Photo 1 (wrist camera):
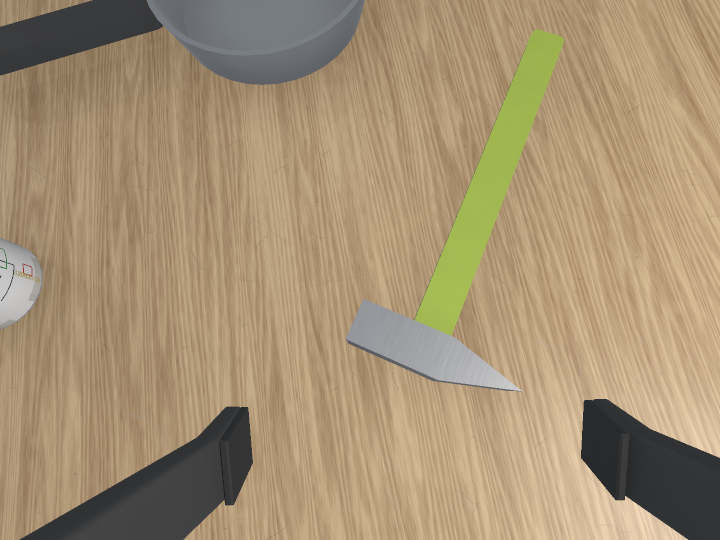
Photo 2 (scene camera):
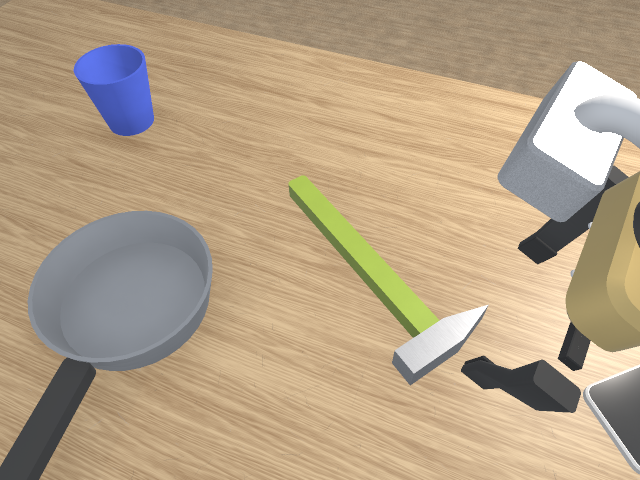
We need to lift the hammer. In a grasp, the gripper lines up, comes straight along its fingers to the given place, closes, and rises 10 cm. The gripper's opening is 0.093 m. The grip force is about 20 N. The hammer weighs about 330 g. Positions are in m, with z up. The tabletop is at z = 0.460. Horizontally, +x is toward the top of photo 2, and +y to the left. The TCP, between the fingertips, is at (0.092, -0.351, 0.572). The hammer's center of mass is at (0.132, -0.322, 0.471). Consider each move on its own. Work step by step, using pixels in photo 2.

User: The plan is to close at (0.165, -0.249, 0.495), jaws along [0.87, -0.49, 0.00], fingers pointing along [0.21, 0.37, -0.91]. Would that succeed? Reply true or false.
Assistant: Open fingertips: (307, 325) and (361, 242)
Their height above the table: 0.035 m
Way in: clear.
Between the pads: nothing. They close 0.015 m short of it.
Answer: false

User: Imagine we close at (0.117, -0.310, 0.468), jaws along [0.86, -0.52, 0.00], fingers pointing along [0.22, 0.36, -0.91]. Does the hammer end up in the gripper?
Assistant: Open fingertips: (385, 396) and (434, 305)
Their height above the table: 0.008 m
Way in: clear.
The fingers overlap it by 0.021 m from their tips.
Width at the pads: 0.061 m
Once gripped, the pads press on it about 10° from head-on.
Weight: about 330 g
Center of mass: (425, 330)
The pads can hold that.
Answer: Yes.
